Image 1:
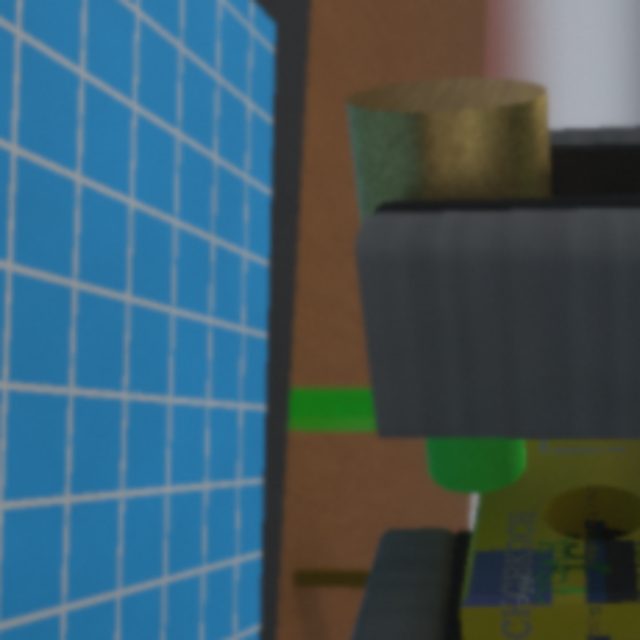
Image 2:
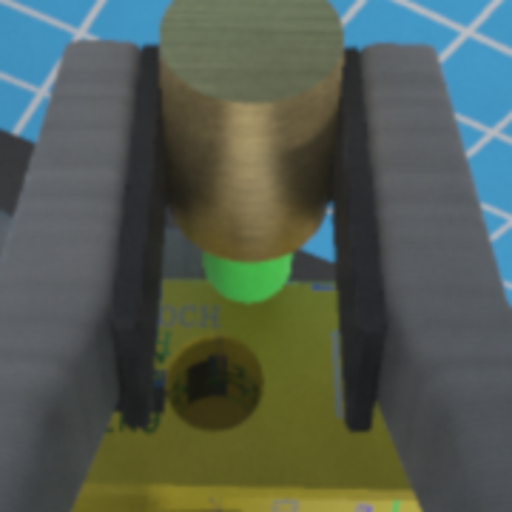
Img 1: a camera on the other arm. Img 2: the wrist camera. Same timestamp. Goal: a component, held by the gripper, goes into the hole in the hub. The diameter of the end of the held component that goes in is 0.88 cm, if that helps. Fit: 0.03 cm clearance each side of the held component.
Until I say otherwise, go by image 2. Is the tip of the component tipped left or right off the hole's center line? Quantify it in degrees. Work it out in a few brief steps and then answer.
Tip at (247, 264)
30 mm back along its center line: (250, 57)
If it were straight, that would be at (250, 58)
The difference has a component of 0.5 px right
At about 11.84 px/mm, that's 0.5 / 11.84 = 0.0 mm
Its rear end leans asin(0.0 / 30) = 0° that way
Final answer: 0°
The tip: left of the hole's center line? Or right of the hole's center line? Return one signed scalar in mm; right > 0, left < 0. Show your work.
Tip at (247, 264), hole at (214, 381)
Gap along the axis ≈ 2.9 mm
Pushed straight in, it lands at (246, 280)
Its miss has a component of 32.0 px right
Scale that way ≈ 10.14 px/mm
Offset = 32.0 / 10.14 = 3.2 mm
Final answer: 3.2
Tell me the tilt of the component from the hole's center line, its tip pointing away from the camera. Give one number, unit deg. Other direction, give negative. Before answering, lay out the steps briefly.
If it were straight, the component would be seen about 33° from end-on
It's seen about 33° from end-on
Its rear end leans 33 - 33 = 0°
Final answer: 0
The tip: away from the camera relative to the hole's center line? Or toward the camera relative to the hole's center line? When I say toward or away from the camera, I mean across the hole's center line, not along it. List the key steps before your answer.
Image 2: tip at (247, 264), hole at (214, 381)
Image 1: tip at (477, 470), hole at (596, 512)
Let g be the gap along the axis, d the offset away from image 2's camera, and s the offset to the right in image 2
s ≈ 3.2 mm
In image 2 it looks 10.6 mm out along the axis: 0.46 g + 0.89 d - 0.03 s = 10.6
In image 1 it looks 4.0 mm out along the axis: 0.85 g - 0.01 d + 0.52 s = 4.0
Solving: g = 2.9 mm, d = 10.5 mm
Final answer: away
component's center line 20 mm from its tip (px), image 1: (460, 256)
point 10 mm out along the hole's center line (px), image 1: (593, 410)
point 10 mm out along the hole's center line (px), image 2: (213, 323)
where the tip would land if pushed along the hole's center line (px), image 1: (479, 497)
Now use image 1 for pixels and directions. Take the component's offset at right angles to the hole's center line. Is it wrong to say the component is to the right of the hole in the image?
Yes
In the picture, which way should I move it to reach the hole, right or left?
right
